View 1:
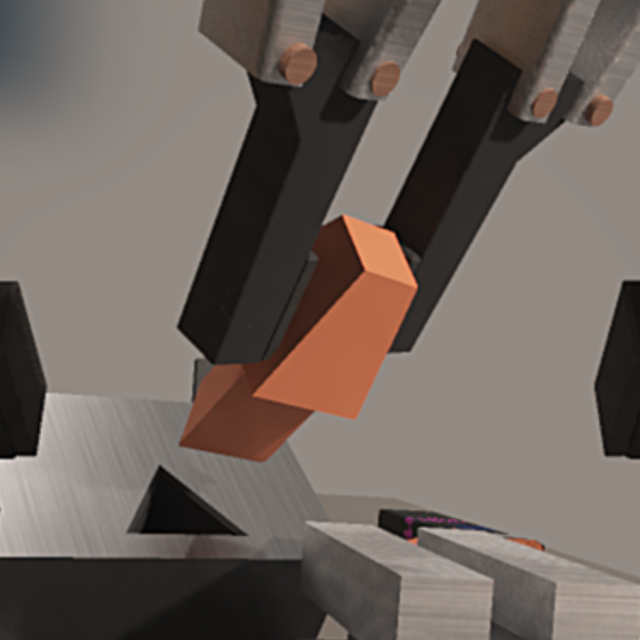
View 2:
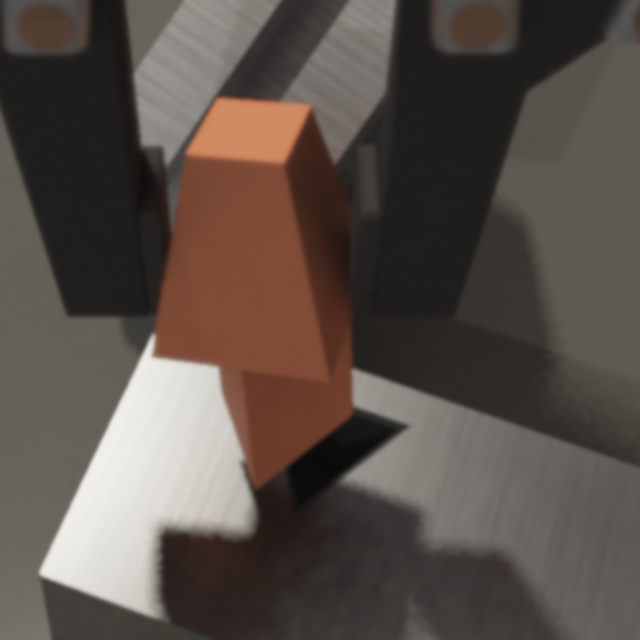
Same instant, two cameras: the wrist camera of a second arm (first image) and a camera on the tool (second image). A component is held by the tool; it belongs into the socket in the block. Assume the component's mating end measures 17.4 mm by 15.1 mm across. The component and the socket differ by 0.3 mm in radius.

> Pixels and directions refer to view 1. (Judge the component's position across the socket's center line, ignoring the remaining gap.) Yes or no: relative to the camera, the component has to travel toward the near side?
Yes
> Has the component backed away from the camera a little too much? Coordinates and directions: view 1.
Yes
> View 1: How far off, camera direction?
8.9 mm too far from the camera.
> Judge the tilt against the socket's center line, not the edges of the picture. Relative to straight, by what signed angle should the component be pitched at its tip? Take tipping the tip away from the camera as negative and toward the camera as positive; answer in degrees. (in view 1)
+7°
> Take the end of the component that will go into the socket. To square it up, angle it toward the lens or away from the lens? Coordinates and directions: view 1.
Toward the lens
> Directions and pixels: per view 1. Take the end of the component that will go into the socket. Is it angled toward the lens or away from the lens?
Away from the lens
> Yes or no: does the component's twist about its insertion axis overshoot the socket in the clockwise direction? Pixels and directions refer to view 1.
No
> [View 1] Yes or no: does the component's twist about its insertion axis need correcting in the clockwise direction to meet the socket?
Yes
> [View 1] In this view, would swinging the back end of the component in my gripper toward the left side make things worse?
No
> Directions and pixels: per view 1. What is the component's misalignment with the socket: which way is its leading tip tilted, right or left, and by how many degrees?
Left, 19 degrees
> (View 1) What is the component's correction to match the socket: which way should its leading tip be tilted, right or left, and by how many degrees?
Right, 19 degrees
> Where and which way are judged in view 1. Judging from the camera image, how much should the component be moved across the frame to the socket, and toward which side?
1.2 mm toward the left
